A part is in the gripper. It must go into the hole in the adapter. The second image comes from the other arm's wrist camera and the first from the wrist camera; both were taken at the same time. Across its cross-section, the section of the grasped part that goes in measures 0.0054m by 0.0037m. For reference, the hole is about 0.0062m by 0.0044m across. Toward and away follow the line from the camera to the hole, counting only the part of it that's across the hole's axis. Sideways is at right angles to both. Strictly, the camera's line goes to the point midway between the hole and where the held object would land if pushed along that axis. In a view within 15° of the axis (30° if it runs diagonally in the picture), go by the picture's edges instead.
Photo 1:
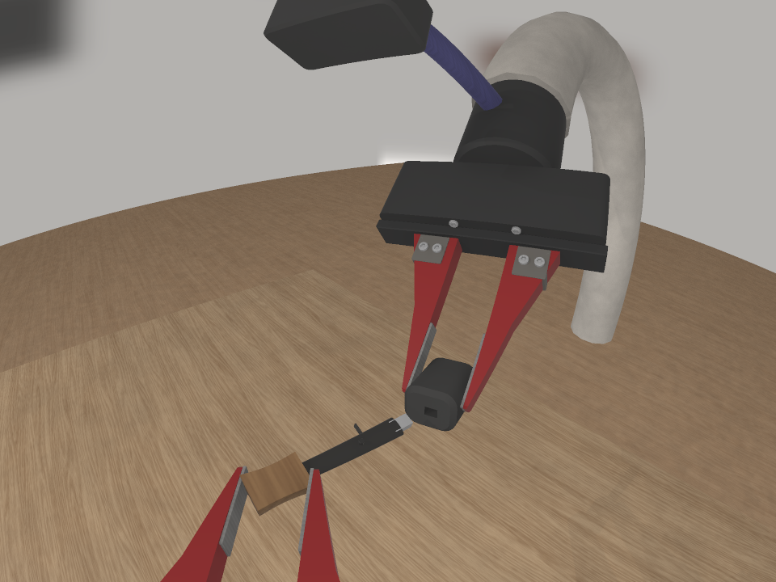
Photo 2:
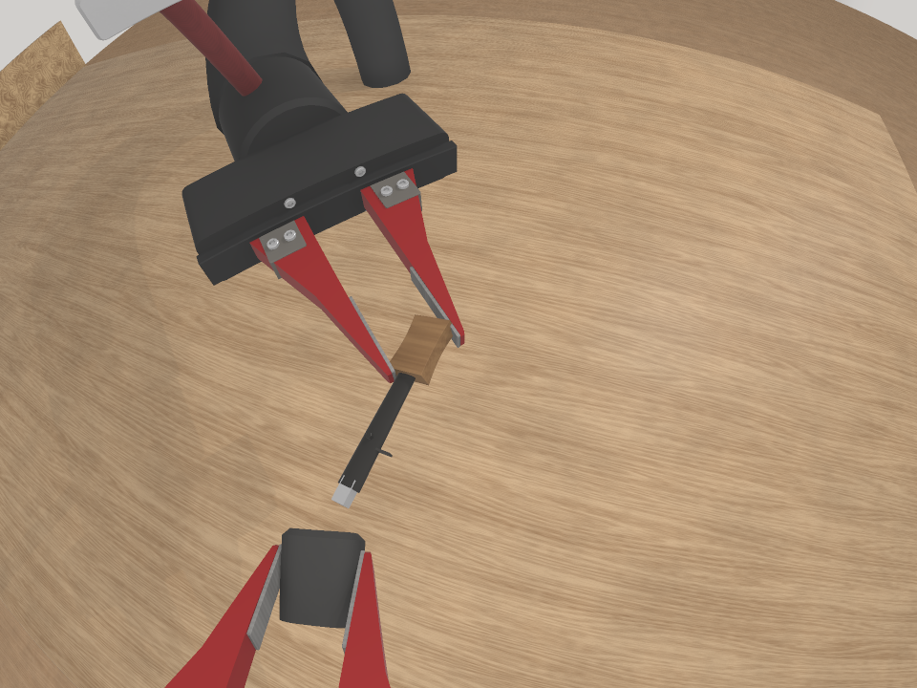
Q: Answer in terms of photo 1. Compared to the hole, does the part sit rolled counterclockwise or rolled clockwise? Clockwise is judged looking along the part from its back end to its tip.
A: Clockwise
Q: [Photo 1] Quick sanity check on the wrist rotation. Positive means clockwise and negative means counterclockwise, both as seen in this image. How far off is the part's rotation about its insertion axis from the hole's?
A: 23°
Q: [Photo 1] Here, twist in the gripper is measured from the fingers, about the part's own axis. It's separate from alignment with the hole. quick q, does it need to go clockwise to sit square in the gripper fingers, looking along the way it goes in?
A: no
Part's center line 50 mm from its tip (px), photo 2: (407, 375)
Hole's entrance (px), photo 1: (430, 412)
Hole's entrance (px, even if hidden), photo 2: (320, 531)
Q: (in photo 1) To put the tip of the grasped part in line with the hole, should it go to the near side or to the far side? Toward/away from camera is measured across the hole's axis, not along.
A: Near side
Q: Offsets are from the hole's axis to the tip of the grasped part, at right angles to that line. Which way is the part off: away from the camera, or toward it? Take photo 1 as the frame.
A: away
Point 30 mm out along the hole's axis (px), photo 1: (398, 453)
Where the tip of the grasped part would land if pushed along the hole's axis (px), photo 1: (418, 408)
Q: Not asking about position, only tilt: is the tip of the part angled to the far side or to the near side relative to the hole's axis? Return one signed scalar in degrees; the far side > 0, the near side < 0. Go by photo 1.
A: -14
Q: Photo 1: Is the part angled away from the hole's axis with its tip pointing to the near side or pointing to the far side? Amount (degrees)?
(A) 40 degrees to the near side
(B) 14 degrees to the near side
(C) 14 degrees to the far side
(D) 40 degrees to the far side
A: B
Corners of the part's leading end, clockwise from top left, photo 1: (405, 413), (413, 422), (411, 426), (404, 417)
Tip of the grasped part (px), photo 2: (339, 504)
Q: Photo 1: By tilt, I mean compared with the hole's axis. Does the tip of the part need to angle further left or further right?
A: Further left
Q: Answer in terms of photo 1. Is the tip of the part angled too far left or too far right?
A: Too far right
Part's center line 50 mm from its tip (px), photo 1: (304, 471)
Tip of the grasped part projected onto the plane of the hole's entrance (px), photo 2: (338, 532)
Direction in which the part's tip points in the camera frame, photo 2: [-0.41, 0.81, -0.42]
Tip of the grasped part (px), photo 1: (408, 420)
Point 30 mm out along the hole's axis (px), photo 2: (325, 441)
